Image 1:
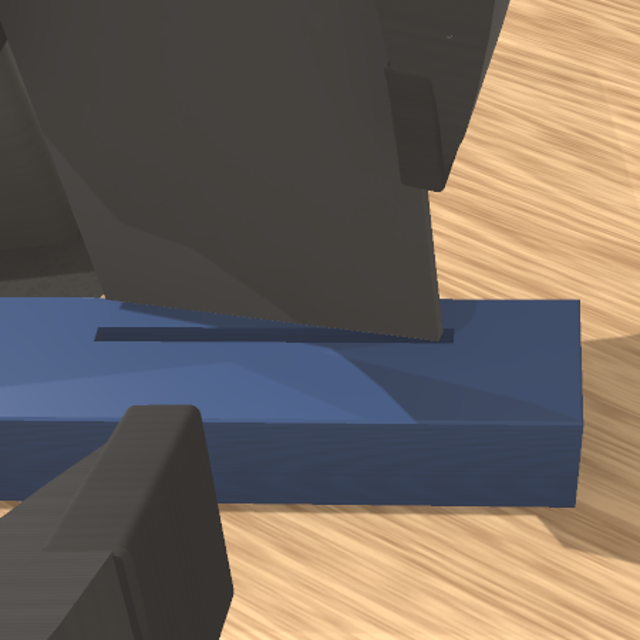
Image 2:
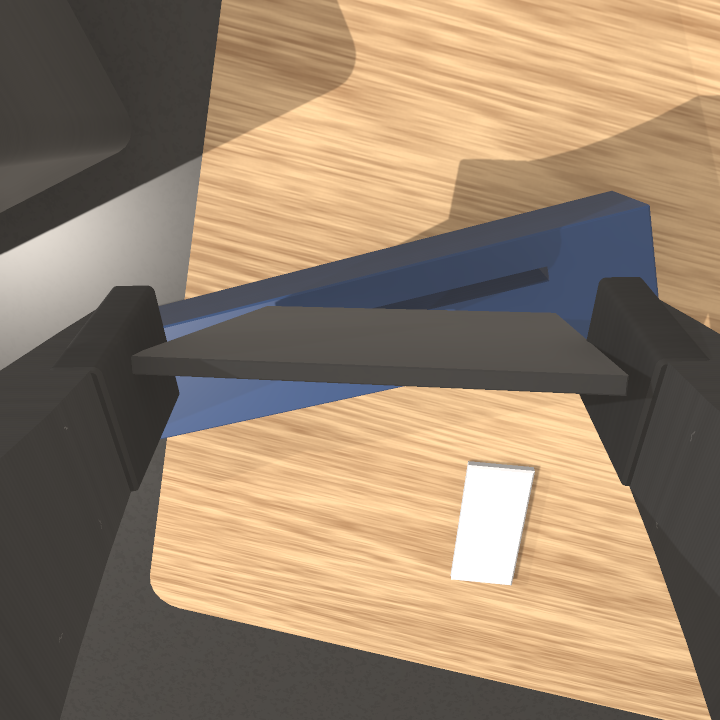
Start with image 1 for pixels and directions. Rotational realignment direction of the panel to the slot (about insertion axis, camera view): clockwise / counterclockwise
counterclockwise

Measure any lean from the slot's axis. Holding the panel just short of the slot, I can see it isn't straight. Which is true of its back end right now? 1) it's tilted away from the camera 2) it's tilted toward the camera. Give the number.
1

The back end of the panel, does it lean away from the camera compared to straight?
Yes
